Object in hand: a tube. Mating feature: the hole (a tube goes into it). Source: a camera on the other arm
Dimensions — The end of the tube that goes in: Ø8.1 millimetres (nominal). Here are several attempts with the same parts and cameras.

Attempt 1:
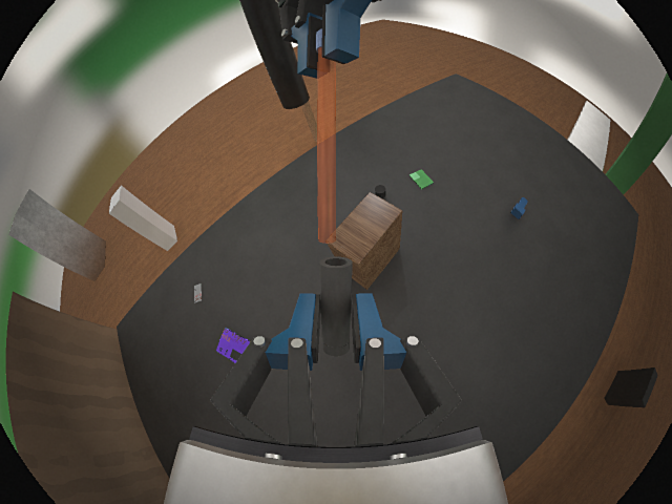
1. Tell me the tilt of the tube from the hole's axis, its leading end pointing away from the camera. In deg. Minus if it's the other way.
0
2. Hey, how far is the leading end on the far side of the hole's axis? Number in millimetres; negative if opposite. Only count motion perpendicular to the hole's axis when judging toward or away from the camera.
-2.7
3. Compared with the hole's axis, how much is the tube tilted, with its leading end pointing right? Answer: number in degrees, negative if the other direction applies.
0
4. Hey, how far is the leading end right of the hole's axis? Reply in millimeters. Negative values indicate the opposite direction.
-4.0
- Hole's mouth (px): (336, 261)
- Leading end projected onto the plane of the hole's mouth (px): (327, 264)
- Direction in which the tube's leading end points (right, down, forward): [0.00, 0.95, 0.30]

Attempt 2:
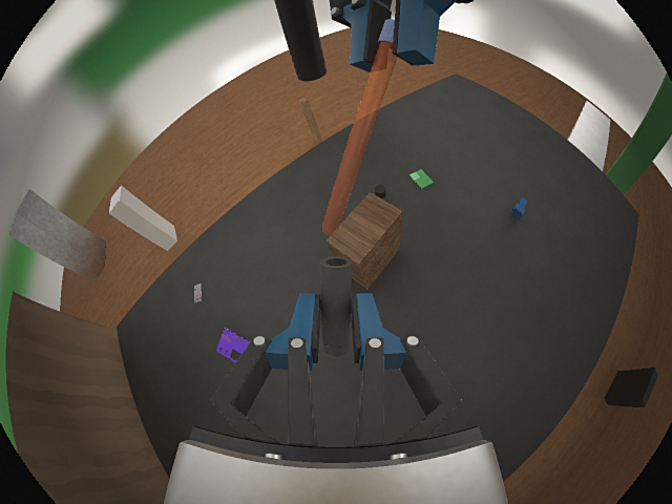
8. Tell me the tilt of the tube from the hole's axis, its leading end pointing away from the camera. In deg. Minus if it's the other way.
20
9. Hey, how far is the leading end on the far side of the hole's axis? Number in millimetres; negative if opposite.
9.2
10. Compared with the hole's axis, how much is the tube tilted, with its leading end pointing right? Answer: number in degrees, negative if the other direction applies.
-15
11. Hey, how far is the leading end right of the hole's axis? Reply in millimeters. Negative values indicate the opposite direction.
-3.3
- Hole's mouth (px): (336, 261)
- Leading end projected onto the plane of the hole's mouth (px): (329, 255)
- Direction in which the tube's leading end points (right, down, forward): [-0.27, 0.77, 0.58]

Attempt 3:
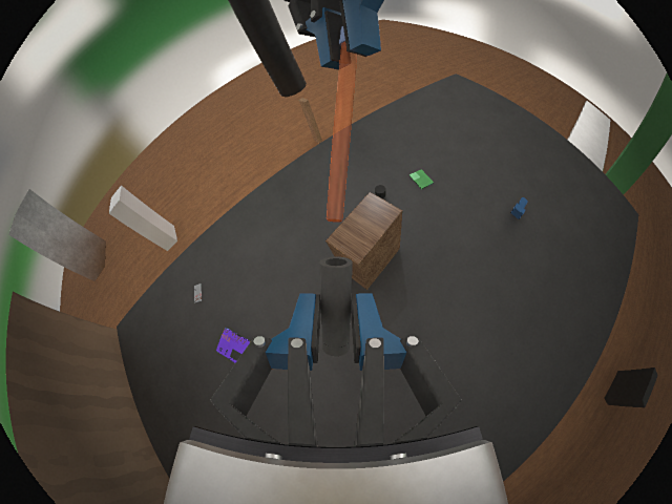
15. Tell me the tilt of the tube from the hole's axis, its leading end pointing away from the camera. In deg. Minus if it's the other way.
2
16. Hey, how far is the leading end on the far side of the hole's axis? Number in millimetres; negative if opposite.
6.5
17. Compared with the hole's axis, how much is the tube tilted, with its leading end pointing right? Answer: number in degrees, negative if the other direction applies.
-5
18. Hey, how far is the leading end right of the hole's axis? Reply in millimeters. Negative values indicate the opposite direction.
-0.7
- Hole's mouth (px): (336, 261)
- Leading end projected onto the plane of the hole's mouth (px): (334, 257)
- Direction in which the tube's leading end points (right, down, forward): [-0.08, 0.94, 0.33]

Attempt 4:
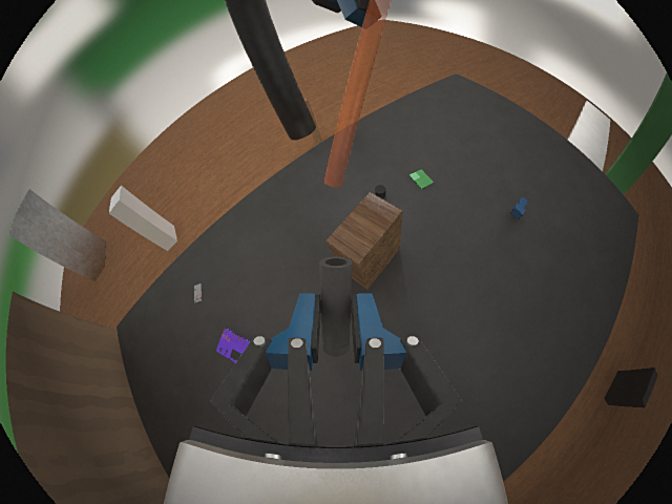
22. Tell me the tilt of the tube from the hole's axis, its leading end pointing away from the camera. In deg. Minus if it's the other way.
18
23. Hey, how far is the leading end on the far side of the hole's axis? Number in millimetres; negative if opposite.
-0.4
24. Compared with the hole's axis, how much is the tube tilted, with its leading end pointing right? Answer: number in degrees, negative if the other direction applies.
-12
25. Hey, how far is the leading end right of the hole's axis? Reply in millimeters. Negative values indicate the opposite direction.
-1.3
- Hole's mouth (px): (336, 261)
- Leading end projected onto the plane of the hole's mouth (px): (333, 262)
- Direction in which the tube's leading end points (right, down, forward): [-0.22, 0.80, 0.56]

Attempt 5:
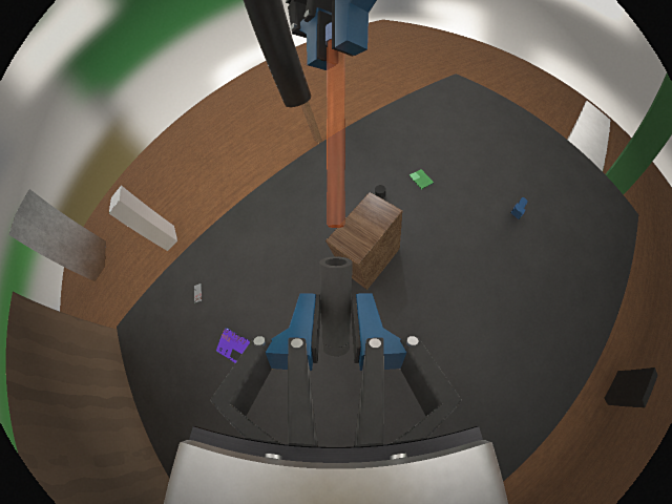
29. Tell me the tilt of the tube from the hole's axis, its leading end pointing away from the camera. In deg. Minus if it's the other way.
0
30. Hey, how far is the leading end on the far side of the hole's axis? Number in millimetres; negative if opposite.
0.0
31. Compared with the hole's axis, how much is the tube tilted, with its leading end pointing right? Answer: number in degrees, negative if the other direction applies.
0
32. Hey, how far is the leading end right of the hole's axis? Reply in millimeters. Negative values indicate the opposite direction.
0.0
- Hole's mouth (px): (336, 261)
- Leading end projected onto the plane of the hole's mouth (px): (336, 261)
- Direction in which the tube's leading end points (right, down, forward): [0.00, 0.95, 0.30]

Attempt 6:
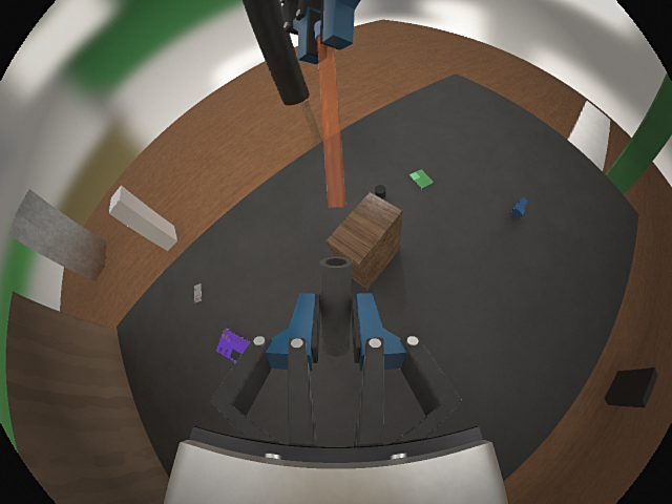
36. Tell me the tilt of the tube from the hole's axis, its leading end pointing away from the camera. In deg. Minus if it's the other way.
-5
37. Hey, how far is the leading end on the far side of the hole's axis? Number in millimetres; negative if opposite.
-0.5
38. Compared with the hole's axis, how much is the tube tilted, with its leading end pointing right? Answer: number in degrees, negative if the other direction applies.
4
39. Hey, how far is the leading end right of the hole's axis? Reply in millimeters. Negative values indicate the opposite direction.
0.4
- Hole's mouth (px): (336, 261)
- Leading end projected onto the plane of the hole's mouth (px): (336, 262)
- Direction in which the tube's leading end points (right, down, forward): [0.07, 0.97, 0.22]
